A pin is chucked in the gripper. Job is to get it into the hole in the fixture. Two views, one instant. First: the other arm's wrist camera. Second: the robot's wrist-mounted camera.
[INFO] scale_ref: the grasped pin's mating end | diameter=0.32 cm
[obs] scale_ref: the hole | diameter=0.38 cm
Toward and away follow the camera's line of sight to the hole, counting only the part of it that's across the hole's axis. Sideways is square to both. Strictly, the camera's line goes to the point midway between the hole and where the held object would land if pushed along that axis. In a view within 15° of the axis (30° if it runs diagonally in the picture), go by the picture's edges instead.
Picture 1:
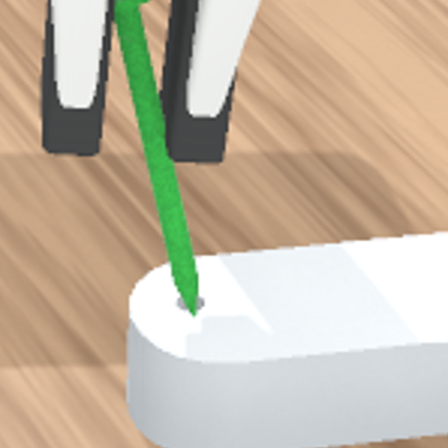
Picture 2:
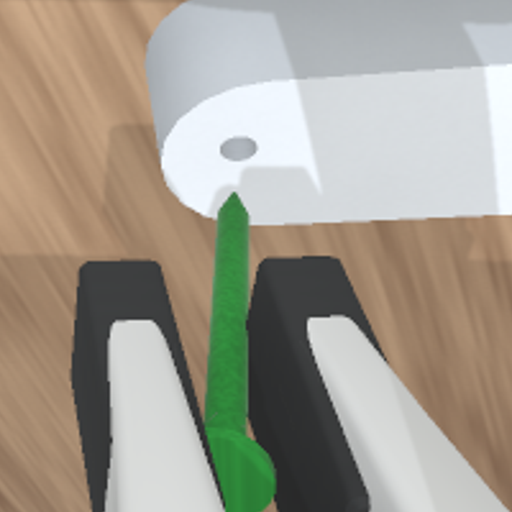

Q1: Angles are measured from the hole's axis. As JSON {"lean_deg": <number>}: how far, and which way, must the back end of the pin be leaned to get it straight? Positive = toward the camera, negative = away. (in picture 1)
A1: {"lean_deg": 17}
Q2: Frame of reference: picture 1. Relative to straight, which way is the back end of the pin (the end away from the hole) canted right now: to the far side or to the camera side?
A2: Far side
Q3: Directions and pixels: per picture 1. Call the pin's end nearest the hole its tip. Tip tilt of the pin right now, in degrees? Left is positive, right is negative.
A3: -15°
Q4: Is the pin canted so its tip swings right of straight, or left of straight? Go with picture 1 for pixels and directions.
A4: Right
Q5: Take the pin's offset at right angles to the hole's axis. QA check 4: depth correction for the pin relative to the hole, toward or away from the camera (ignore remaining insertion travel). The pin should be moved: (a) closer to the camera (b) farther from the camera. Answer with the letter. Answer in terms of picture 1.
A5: b
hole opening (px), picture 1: [190, 302]
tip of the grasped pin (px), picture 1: [194, 316]
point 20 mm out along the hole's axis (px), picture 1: [197, 169]
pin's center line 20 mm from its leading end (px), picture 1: [160, 163]
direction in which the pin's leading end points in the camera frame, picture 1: [0.22, 0.87, 0.43]
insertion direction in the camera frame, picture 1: [-0.02, 0.71, 0.70]
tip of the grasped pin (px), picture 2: [234, 193]
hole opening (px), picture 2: [238, 148]
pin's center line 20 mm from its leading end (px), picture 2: [229, 306]
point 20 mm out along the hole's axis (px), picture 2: [278, 314]
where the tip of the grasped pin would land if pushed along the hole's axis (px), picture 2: [231, 181]
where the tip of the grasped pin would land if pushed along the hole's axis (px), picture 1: [193, 327]
